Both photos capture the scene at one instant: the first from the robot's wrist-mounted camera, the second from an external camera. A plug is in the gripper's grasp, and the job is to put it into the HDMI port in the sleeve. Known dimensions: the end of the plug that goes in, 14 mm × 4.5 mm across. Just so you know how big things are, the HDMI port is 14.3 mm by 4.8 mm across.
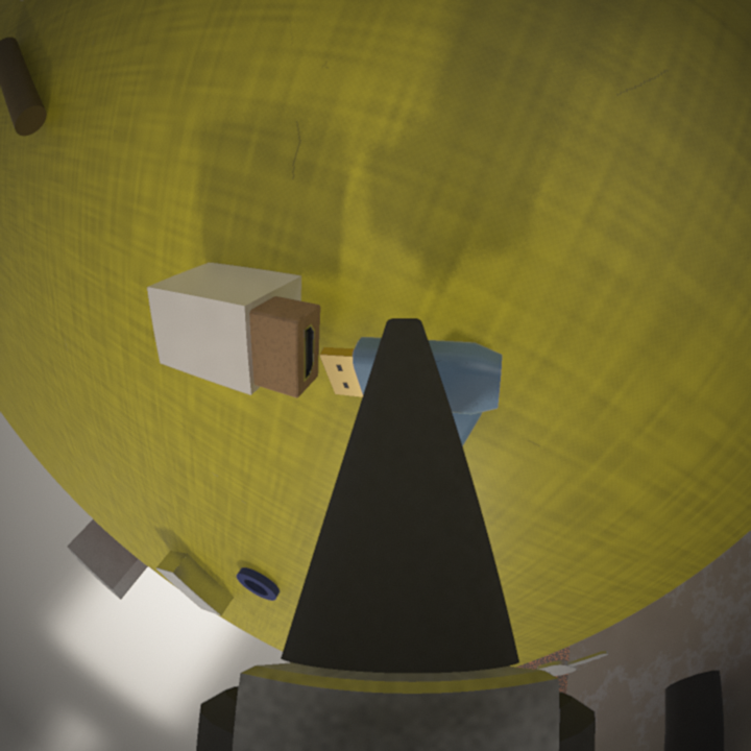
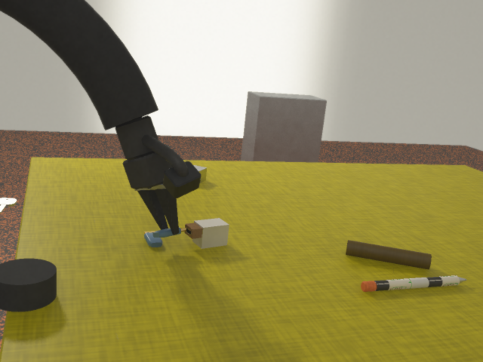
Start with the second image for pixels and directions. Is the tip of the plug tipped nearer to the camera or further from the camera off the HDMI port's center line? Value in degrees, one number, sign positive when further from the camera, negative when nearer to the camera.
11
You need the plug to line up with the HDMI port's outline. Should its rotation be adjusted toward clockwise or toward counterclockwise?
It should be adjusted toward clockwise.
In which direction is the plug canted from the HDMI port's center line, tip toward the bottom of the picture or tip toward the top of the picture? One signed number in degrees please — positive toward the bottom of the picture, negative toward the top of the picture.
-4
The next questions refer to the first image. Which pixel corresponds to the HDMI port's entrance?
(309, 351)
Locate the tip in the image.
(330, 368)
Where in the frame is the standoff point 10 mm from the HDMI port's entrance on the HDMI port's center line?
(344, 361)
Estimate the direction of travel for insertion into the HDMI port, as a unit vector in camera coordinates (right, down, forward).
[-0.94, -0.25, 0.22]
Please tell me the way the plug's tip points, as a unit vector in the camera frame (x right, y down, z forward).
[-0.94, -0.08, 0.32]
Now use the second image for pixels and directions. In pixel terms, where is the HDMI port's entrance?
(188, 231)
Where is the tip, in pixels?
(182, 229)
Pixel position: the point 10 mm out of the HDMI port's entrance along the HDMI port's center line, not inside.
(181, 232)
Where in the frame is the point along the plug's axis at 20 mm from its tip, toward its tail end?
(170, 232)
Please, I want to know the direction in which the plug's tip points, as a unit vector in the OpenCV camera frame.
[0.72, -0.11, 0.68]
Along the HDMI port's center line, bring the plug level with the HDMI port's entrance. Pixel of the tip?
(188, 228)
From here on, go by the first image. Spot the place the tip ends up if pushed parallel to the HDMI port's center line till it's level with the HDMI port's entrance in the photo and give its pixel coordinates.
(303, 361)
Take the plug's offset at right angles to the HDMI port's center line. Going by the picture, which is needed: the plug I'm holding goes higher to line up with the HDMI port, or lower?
higher
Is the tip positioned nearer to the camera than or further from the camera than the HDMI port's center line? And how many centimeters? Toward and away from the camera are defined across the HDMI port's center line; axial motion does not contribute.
0.2 cm nearer
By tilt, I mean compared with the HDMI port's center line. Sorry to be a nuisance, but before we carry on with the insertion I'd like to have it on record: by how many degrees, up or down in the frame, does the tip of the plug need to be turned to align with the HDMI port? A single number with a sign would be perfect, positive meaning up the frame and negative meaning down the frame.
+10°
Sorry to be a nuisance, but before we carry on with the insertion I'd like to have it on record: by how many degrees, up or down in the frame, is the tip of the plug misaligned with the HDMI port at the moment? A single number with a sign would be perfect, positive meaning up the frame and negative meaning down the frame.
-10°
